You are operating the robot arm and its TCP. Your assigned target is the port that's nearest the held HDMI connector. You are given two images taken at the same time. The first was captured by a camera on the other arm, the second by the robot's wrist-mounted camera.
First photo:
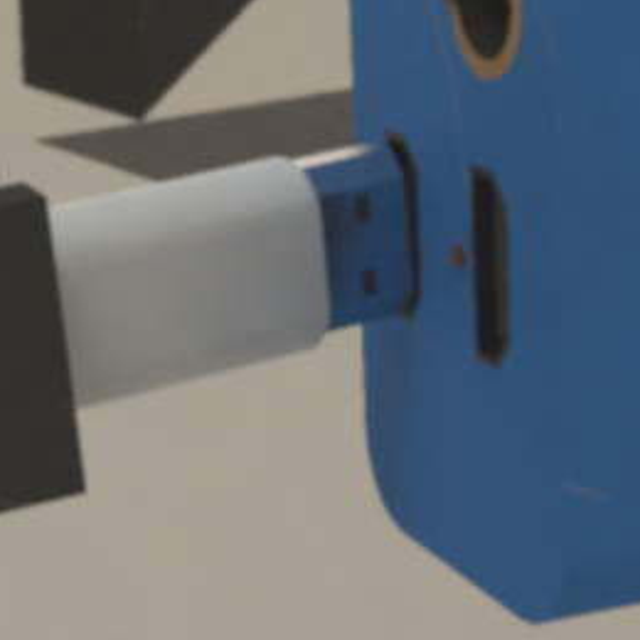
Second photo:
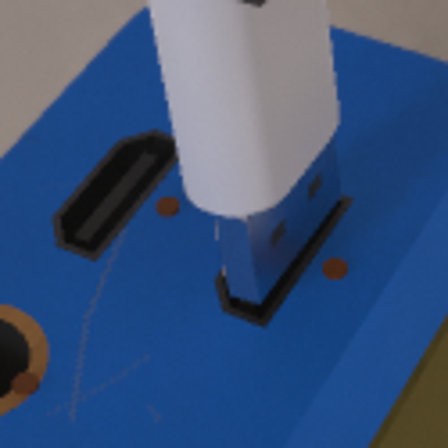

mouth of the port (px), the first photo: [403, 227]
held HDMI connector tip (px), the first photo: [396, 229]

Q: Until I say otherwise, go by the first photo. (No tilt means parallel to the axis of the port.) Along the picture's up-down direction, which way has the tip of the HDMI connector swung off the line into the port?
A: Upward

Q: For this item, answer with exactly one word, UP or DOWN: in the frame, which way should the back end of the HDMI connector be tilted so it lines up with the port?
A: UP
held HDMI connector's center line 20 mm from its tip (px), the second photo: [246, 39]
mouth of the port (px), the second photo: [278, 249]
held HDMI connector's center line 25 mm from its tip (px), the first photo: [122, 295]

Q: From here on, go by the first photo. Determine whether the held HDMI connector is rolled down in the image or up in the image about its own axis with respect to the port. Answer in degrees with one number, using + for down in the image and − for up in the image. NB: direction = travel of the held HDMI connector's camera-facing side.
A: 0
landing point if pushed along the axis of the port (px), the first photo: [403, 228]
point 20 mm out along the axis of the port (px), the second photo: [267, 63]
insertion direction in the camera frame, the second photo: [0.04, 0.74, 0.67]
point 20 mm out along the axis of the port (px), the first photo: [174, 260]
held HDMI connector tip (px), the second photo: [278, 243]

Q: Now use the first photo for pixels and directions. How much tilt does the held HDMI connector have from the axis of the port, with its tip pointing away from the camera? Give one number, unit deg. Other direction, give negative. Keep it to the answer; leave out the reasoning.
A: 6
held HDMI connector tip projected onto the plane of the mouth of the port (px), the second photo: [278, 249]
